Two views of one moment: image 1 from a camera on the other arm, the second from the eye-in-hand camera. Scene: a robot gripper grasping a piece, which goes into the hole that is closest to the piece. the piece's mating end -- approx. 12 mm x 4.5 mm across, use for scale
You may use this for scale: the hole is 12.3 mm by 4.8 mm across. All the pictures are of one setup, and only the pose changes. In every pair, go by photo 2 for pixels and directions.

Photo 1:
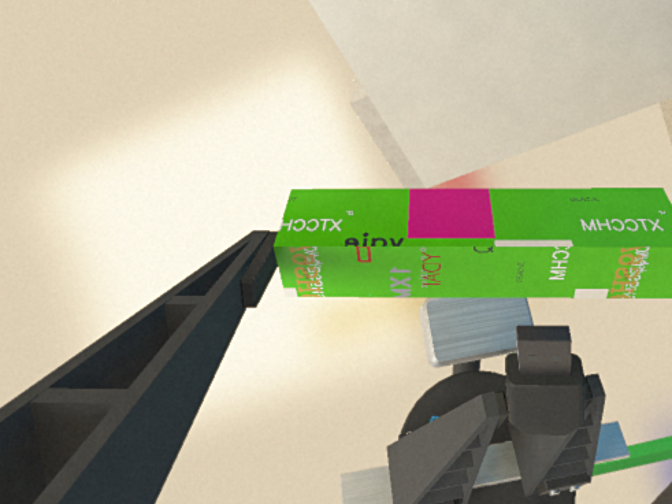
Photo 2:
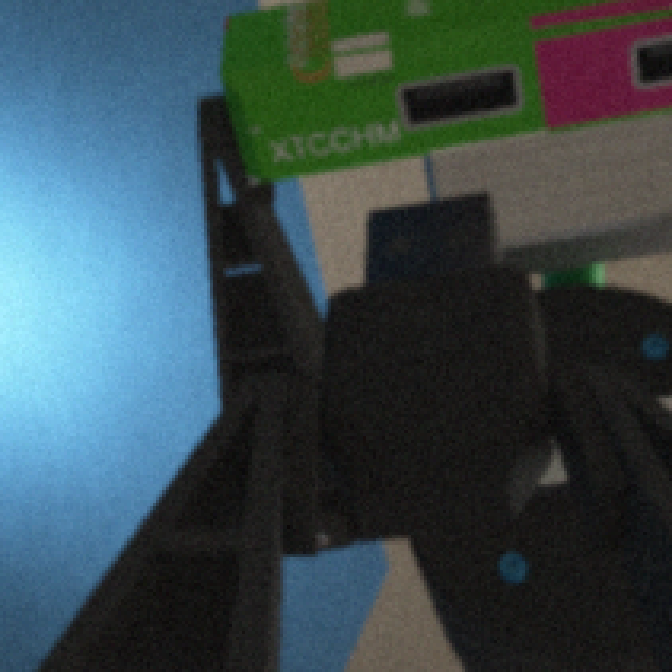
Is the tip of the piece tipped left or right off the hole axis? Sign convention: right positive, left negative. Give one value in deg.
+5
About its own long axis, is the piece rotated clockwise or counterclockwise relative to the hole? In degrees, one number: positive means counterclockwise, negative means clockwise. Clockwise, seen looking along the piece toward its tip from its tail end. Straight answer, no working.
+4
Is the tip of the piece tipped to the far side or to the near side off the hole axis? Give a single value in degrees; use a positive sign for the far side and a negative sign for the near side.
-6
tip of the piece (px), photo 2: [433, 216]
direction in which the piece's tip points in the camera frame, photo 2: [0.07, -0.59, 0.80]
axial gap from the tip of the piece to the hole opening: 21.5 mm

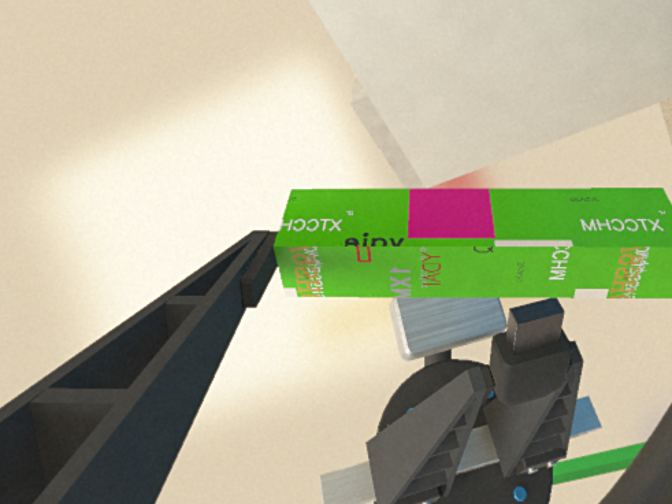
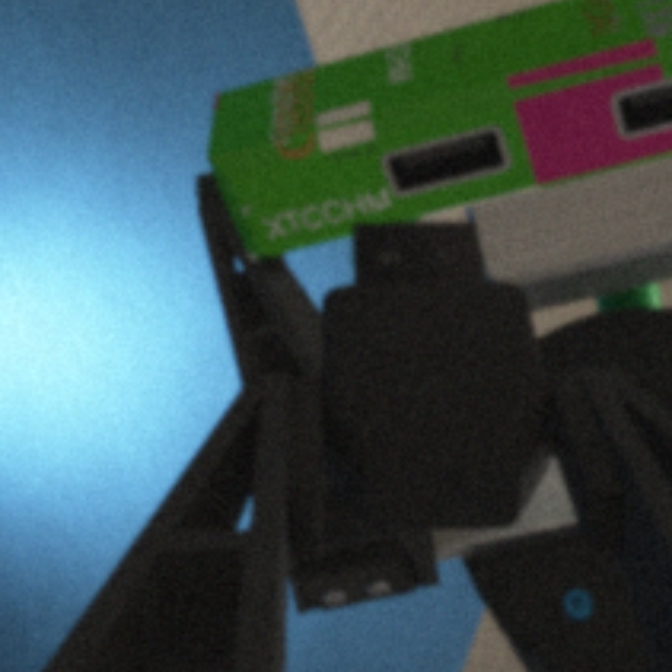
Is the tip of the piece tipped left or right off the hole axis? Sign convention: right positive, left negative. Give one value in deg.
-1
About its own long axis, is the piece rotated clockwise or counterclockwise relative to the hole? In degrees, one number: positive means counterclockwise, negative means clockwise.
-17
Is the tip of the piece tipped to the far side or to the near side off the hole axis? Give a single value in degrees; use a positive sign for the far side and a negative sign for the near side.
-1
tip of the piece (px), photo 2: [413, 238]
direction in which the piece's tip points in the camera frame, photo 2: [0.00, -0.49, 0.87]
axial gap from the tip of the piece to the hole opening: 18.1 mm
